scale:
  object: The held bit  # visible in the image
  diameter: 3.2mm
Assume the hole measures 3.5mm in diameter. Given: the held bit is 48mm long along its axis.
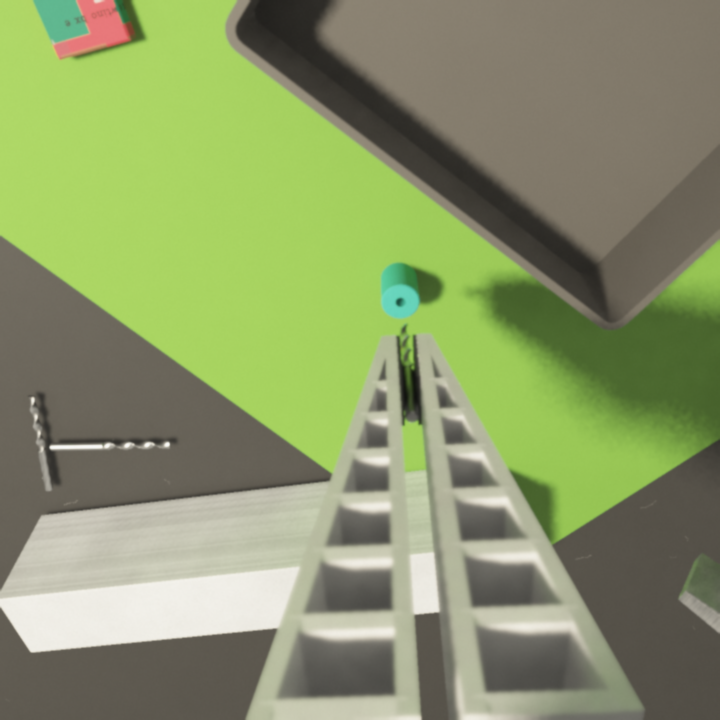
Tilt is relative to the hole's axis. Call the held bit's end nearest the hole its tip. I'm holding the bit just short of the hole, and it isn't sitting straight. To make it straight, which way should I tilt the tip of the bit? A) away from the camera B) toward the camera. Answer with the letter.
B
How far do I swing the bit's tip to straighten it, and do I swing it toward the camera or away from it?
3.5°, toward the camera
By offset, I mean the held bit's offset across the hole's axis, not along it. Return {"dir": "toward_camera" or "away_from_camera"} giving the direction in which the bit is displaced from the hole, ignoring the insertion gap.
{"dir": "toward_camera"}
